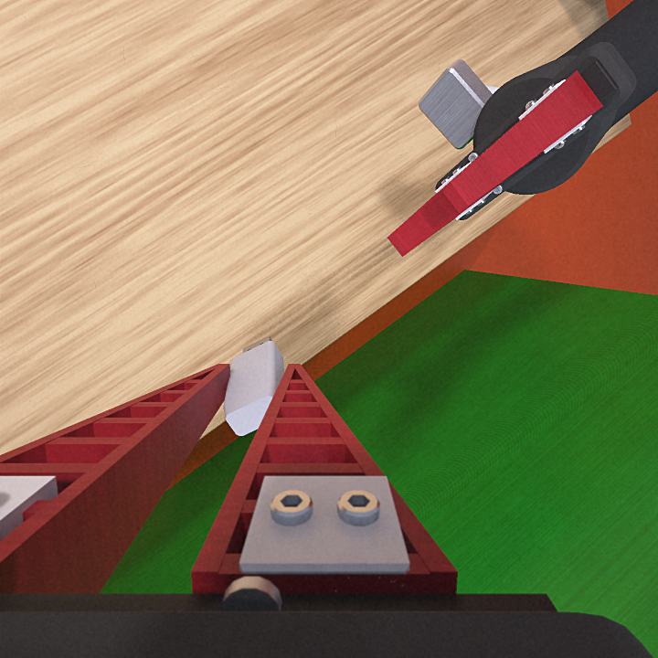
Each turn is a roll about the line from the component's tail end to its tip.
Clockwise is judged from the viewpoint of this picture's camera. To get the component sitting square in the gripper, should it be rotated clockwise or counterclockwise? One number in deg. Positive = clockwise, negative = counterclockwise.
24.9

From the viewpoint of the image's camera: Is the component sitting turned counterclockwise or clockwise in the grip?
Counterclockwise

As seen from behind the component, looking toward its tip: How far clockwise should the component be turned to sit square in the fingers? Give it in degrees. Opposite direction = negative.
24.9

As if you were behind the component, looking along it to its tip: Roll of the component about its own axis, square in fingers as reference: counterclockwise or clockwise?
Counterclockwise
